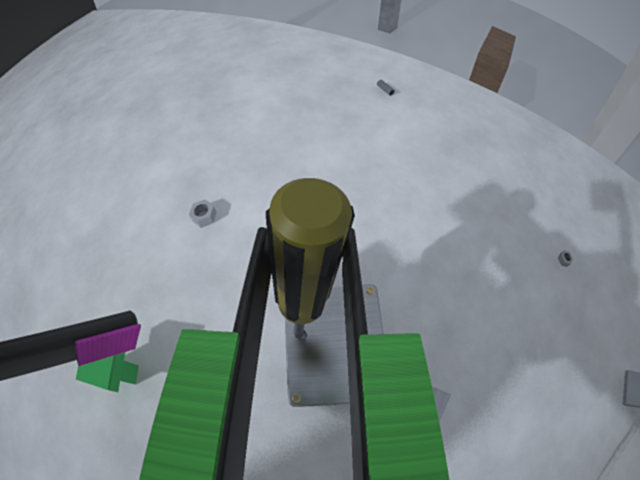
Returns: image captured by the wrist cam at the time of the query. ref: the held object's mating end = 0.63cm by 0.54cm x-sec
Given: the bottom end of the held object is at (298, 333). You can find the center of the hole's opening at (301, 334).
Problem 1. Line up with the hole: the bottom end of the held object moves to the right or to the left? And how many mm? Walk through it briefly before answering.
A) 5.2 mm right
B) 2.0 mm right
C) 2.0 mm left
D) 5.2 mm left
Tip at (298, 333), hole at (301, 334)
Gap along the axis ≈ 2.9 mm
Pushed straight in, it lands at (298, 334)
Its miss has a component of 3.1 px to the left
Scale that way ≈ 1.53 px/mm
Offset = 3.1 / 1.53 = 2.0 mm
Final answer: B

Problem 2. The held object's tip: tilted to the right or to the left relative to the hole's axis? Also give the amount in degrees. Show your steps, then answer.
Tip at (298, 333)
50 mm back along its center line: (300, 310)
If it were straight, that would be at (292, 311)
The difference has a component of 8.0 px to the right
At about 1.99 px/mm, that's 8.0 / 1.99 = 4.0 mm
Its back end leans asin(4.0 / 50) = 5° that way, so its tip points to the left
Final answer: Left, 5 degrees

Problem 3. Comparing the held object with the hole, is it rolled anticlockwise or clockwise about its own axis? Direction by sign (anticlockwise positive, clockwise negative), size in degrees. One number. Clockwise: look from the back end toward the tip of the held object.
-4

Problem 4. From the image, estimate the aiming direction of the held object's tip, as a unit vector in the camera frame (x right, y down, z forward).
[-0.08, 0.50, 0.86]

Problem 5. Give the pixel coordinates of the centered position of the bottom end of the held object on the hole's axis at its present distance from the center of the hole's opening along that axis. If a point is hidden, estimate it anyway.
(301, 333)
